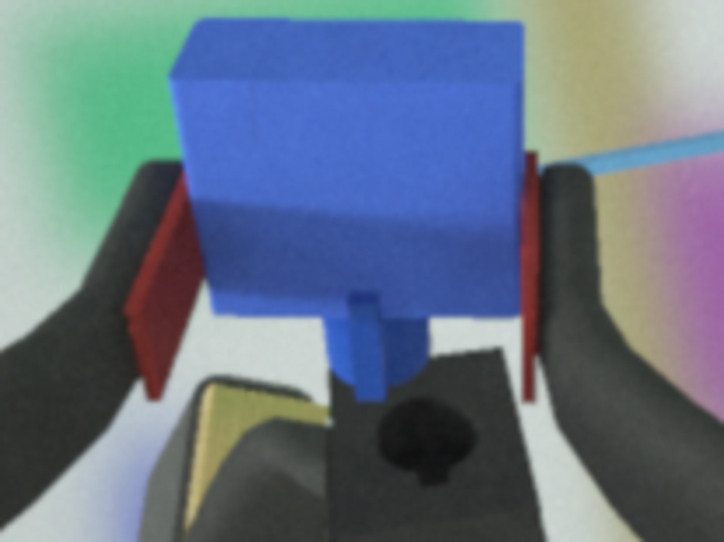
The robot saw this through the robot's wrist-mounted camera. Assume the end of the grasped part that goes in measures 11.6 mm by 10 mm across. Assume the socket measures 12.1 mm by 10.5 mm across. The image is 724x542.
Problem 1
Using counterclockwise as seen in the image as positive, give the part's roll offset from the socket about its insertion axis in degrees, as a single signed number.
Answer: -11.0
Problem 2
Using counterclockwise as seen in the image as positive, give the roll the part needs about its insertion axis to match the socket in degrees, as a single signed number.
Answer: 11.0
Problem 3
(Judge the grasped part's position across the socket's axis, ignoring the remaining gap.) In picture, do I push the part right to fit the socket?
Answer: Yes
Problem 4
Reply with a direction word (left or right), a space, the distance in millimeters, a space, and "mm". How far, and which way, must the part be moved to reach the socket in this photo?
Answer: right 4.1 mm
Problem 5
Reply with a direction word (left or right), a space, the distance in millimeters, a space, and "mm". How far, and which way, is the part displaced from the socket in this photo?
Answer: left 4.1 mm
